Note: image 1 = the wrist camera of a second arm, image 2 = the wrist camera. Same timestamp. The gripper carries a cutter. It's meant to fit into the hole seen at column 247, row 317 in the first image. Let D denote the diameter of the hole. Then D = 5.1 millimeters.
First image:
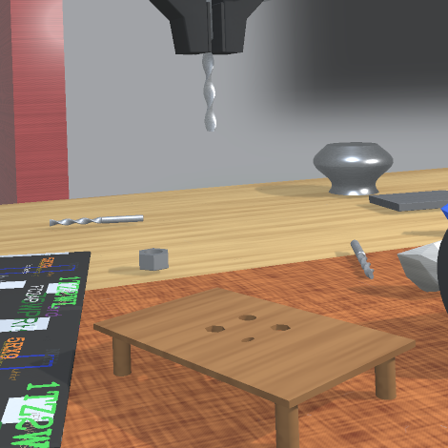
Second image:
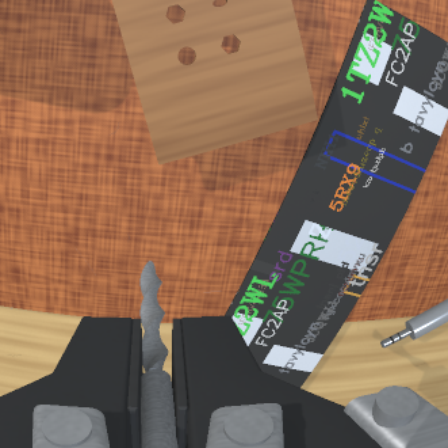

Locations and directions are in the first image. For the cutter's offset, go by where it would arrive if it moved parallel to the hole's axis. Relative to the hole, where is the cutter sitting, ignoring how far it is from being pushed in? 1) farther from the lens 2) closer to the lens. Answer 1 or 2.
1

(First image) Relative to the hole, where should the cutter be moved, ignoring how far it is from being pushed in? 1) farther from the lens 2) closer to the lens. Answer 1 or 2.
2

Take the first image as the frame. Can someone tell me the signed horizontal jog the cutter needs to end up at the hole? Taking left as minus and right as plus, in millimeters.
+9.1 mm
